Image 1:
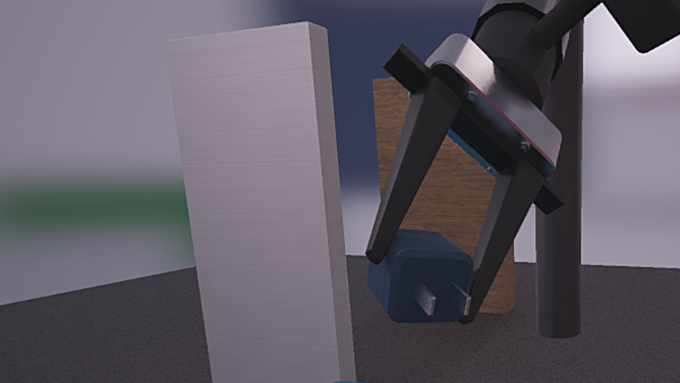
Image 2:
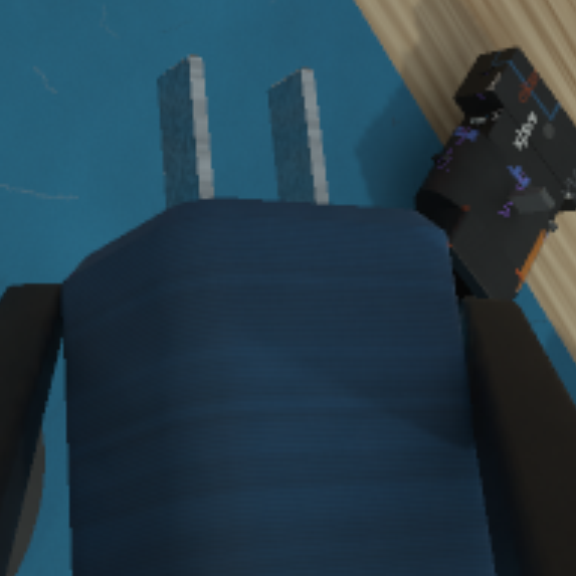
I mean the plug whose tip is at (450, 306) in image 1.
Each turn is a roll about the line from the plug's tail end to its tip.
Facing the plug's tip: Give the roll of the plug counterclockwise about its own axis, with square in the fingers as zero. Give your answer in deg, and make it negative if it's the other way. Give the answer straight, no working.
31

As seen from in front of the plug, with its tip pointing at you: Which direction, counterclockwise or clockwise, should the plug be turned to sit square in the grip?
Clockwise

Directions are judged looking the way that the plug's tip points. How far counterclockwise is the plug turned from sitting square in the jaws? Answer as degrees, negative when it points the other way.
-31

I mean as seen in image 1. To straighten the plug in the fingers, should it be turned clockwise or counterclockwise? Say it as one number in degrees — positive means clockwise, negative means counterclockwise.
31

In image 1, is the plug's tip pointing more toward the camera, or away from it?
Toward
